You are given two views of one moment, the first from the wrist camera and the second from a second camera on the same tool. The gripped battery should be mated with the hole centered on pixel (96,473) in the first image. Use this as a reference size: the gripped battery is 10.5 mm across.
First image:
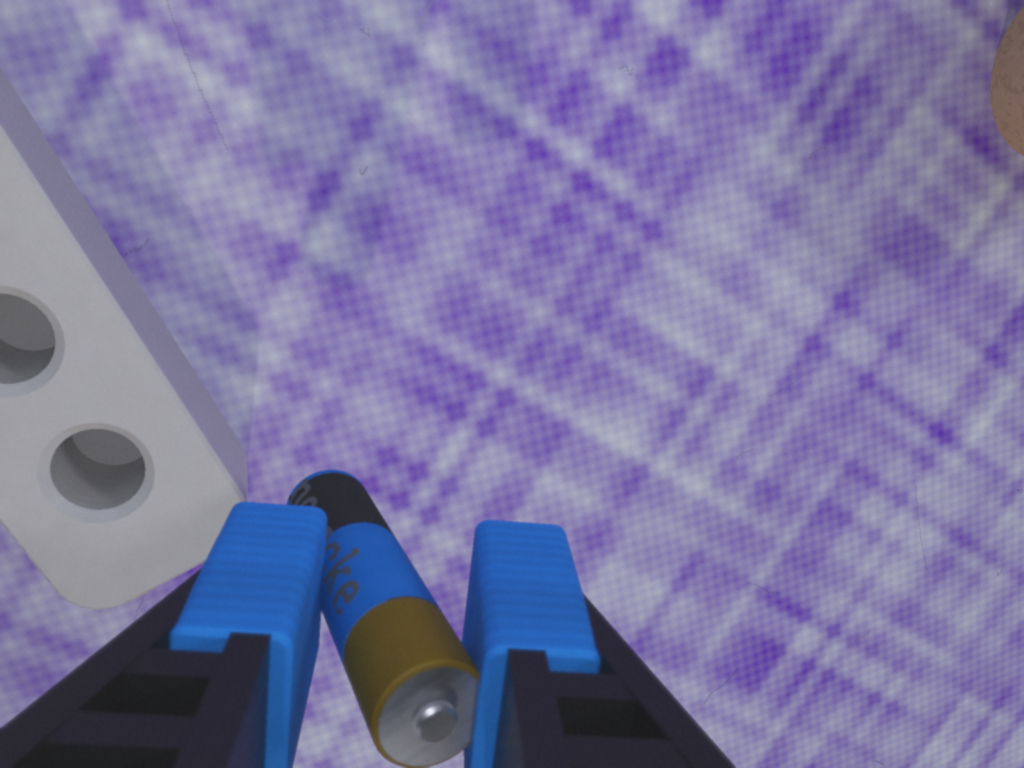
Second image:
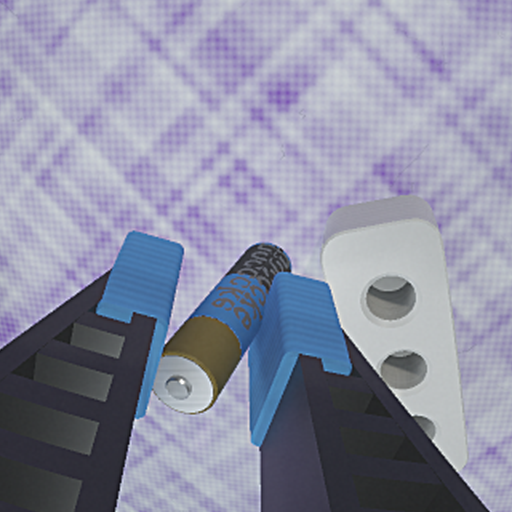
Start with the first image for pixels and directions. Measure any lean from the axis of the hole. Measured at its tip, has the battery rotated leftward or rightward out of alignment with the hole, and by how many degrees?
Leftward, 6.7°
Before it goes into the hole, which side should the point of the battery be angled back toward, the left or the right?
It should be angled back toward the right.
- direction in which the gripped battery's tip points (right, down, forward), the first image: [-0.38, -0.28, 0.88]
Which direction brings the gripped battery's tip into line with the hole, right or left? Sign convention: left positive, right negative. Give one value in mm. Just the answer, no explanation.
27.7
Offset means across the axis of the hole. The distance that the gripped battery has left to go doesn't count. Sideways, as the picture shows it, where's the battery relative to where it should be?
Too far right
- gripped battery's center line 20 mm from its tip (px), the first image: [364, 582]
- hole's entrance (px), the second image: [391, 301]
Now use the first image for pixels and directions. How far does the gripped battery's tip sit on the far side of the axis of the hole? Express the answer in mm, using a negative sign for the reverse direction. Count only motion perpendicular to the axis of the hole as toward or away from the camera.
0.4
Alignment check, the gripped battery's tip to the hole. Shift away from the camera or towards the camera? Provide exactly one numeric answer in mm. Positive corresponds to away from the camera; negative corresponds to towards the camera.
-0.4
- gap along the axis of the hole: 6.9 mm
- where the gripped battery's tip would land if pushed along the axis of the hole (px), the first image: [322, 484]
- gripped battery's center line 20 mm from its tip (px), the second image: [235, 309]
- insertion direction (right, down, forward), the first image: [-0.27, -0.30, 0.91]
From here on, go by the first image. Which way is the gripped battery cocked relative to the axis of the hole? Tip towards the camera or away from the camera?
away
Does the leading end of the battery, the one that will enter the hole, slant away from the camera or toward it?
away
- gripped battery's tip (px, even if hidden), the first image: [326, 507]
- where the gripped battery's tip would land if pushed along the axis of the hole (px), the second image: [272, 252]
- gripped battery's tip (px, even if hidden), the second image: [267, 265]
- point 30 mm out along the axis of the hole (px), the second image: [397, 379]
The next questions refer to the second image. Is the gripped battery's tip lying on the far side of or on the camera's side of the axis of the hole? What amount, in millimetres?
8.0 mm to the camera's side
